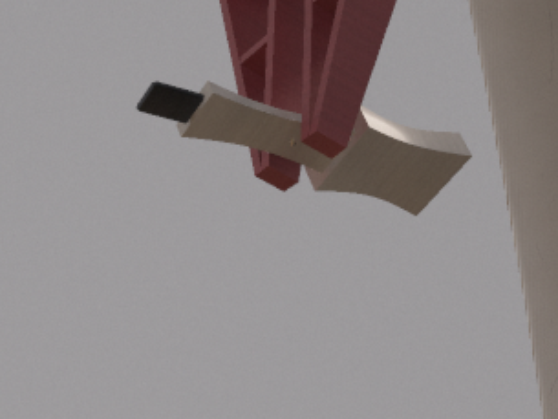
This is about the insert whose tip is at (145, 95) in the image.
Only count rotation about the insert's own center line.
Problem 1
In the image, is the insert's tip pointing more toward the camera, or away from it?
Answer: toward
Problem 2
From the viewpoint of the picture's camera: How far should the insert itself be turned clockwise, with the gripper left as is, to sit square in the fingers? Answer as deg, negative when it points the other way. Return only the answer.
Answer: +17
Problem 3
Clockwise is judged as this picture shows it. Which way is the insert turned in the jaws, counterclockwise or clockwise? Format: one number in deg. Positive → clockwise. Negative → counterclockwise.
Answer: -17
